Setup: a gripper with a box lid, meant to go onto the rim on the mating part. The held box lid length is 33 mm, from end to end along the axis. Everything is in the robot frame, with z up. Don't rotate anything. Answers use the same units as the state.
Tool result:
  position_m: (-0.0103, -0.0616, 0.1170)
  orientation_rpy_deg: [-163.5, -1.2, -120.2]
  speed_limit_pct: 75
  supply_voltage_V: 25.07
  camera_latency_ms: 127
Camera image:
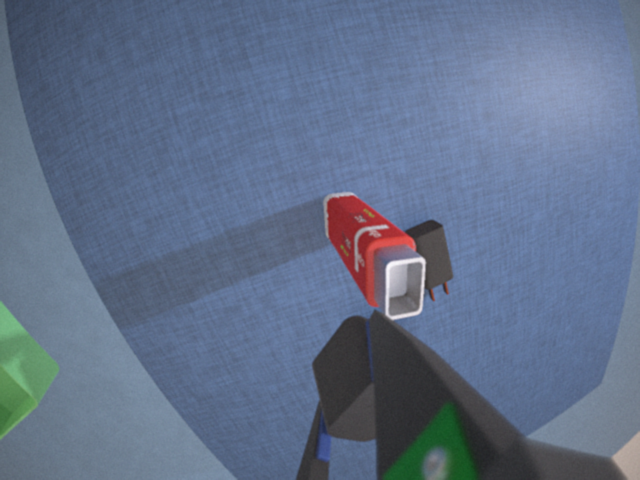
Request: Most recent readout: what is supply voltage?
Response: 25.07 V

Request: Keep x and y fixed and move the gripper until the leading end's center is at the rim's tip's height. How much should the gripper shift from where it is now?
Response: (0.0000, 0.0000, -0.0014)
